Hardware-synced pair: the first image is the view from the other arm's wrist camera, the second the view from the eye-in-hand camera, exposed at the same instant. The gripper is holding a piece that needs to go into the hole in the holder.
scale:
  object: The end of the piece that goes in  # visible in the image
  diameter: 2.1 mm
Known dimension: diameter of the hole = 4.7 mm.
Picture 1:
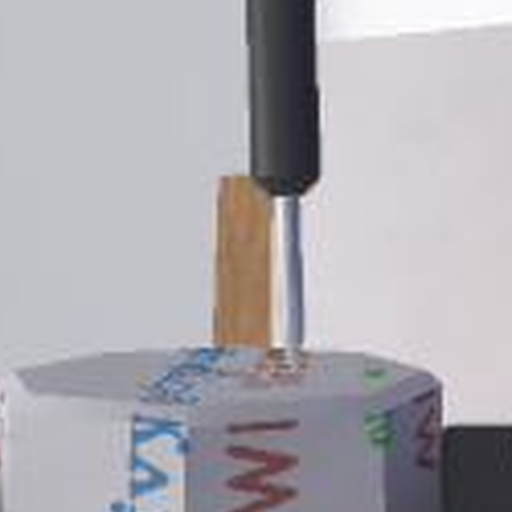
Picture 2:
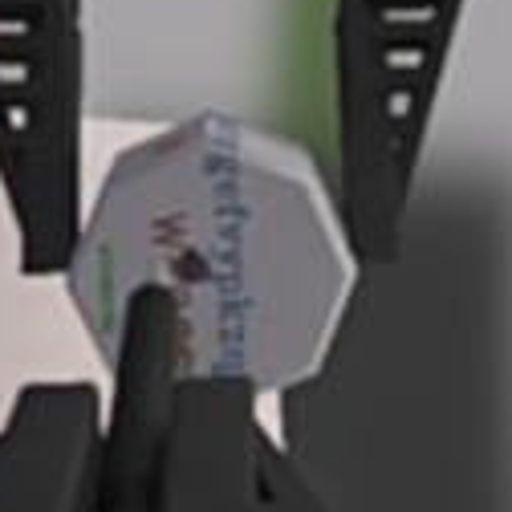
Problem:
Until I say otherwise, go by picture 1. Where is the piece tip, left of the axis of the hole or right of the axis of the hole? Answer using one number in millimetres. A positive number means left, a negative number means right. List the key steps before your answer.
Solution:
Tip at [294, 371], hole at [245, 373]
Gap along the axis ≈ 0.4 mm
Pushed straight in, it lands at [294, 377]
Its miss has a component of 48.5 px right
Scale that way ≈ 11.92 px/mm
Offset = 48.5 / 11.92 = 4.1 mm
So: -4.1
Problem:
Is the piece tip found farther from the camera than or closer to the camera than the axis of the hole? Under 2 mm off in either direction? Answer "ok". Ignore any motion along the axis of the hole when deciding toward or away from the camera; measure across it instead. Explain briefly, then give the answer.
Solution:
Picture 1: tip at [294, 371], hole at [245, 373]
Picture 2: tip at [157, 254], hole at [191, 268]
Let g be the gap along the axis, d the offset away from picture 1's camera, and s the offset to the right in picture 1
s ≈ 4.1 mm
In picture 1 it looks 0.0 mm out along the axis: 0.99 g + 0.13 d = 0.0
In picture 2 it looks -1.3 mm out along the axis: 0.36 g + 0.91 d + 0.23 s = -1.3
Solving: g = 0.3 mm, d = -2.6 mm
So: closer
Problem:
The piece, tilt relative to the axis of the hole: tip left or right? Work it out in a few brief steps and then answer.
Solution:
Tip at [294, 371]
30 mm back along its center line: [280, 20]
If it were straight, that would be at [295, 17]
The difference has a component of 14.7 px left
At about 11.29 px/mm, that's 14.7 / 11.29 = 1.3 mm
Its back end leans asin(1.3 / 30) = 2° that way, so its tip points right
So: right
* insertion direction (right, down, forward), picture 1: [0.00, 0.98, -0.17]
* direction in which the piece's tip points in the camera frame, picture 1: [0.05, 0.98, -0.21]
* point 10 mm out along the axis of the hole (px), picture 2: [186, 299]
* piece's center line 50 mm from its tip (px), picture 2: [134, 490]
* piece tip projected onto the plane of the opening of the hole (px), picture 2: [158, 252]
